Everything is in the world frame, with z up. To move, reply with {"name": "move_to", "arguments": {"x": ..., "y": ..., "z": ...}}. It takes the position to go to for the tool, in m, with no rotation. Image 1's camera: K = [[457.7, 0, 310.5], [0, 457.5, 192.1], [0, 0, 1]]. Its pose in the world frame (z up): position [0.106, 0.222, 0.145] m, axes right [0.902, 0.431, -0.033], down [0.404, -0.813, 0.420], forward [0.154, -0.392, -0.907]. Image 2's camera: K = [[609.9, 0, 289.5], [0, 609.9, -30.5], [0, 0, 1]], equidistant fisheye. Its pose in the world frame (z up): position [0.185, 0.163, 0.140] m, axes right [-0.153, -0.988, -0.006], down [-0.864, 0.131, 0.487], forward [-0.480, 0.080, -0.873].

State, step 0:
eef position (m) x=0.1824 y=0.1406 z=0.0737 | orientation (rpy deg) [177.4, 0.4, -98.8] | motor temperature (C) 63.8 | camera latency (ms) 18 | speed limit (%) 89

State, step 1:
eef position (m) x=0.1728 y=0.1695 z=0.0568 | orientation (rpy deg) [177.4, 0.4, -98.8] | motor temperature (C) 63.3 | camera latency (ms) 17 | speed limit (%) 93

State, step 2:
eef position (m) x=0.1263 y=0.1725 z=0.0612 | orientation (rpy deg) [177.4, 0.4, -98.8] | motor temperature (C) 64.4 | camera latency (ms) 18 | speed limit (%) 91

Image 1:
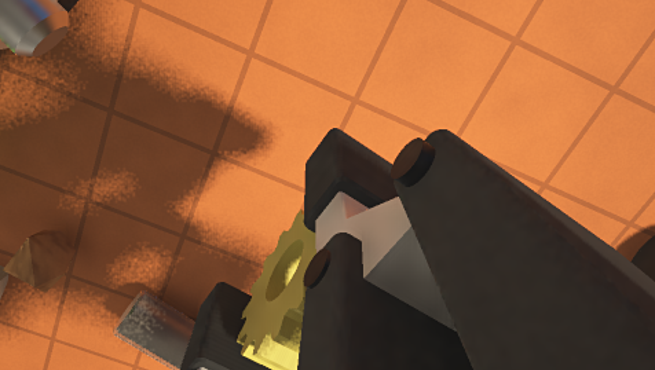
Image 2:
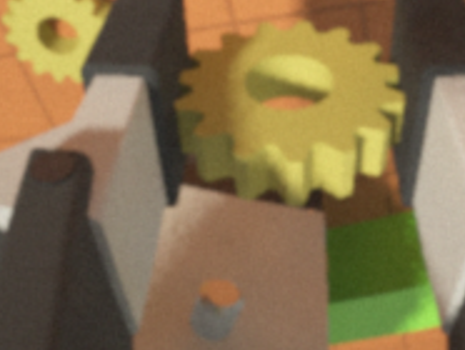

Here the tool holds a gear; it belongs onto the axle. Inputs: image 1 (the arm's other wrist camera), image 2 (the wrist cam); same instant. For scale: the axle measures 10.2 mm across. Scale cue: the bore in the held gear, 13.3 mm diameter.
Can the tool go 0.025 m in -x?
{"name": "move_to", "arguments": {"x": 0.1013, "y": 0.1725, "z": 0.0612}}
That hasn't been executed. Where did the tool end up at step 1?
x=0.1728 y=0.1695 z=0.0568
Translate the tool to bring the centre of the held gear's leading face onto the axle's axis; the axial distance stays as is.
{"name": "move_to", "arguments": {"x": 0.1260, "y": 0.1719, "z": 0.0606}}
